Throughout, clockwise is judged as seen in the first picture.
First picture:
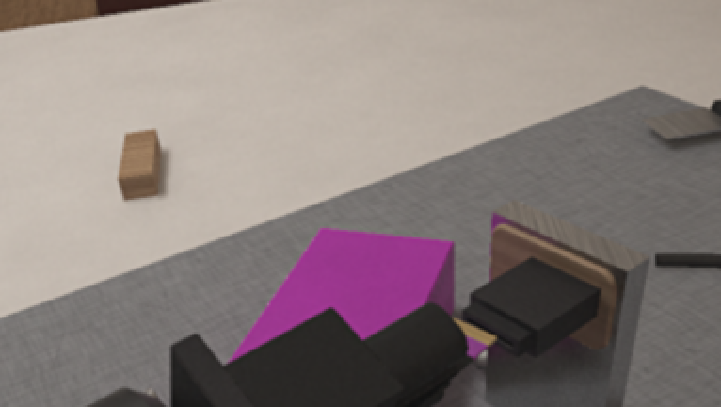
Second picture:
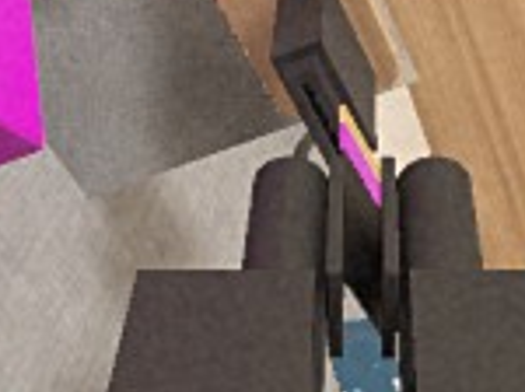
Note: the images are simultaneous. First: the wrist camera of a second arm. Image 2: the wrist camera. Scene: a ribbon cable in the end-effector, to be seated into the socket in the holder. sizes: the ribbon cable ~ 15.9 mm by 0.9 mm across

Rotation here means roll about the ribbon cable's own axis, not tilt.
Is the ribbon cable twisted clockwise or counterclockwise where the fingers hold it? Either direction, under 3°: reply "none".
counterclockwise
